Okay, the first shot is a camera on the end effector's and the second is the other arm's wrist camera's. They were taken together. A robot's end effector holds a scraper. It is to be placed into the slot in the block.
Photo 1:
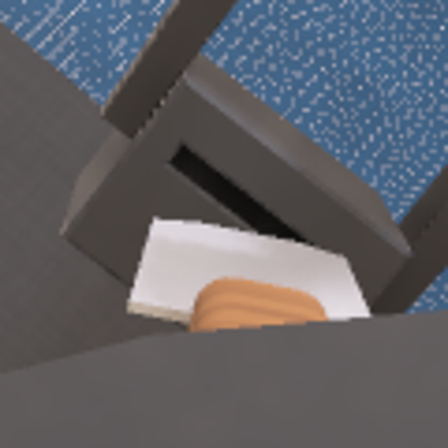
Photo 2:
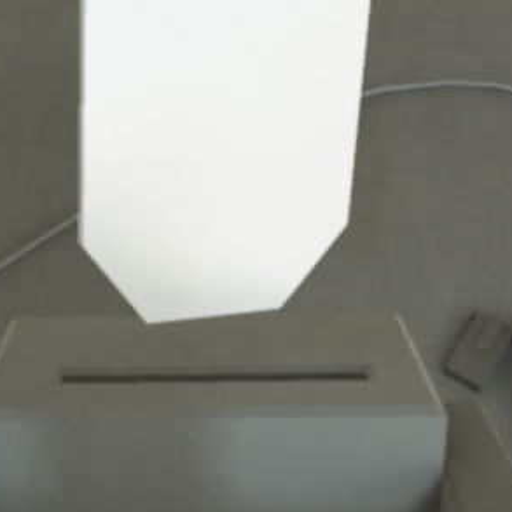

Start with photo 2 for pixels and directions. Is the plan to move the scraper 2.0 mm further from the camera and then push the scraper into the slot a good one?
Not yet. That move goes the wrong way. Tilt the scraper's back end 4° to the left and 2° further from the camera, pivoting on its leading end. Twist it 27° clockwise, as seen from its back end. Shift the scraper 2.0 mm nearer to the camera. Then guide it straight in.

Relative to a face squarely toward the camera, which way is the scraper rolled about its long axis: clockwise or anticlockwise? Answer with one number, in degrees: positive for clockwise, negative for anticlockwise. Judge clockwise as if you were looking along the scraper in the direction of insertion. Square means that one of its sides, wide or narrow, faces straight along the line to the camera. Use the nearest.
-28
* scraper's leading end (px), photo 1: (248, 234)
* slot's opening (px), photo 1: (255, 216)
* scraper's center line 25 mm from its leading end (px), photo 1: (250, 261)
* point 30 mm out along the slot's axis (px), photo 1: (264, 261)
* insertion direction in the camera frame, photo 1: [0.00, -0.29, 0.96]
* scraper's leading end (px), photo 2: (213, 314)
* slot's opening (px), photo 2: (214, 373)
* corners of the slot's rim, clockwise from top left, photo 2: (61, 369), (366, 365), (370, 377), (57, 381)
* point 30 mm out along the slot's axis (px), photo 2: (211, 47)
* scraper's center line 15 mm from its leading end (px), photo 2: (222, 157)
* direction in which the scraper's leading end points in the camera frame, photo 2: [-0.05, 0.89, 0.45]
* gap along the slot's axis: 5.3 mm
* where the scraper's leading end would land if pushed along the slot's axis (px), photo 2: (214, 366)
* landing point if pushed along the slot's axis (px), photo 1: (246, 226)
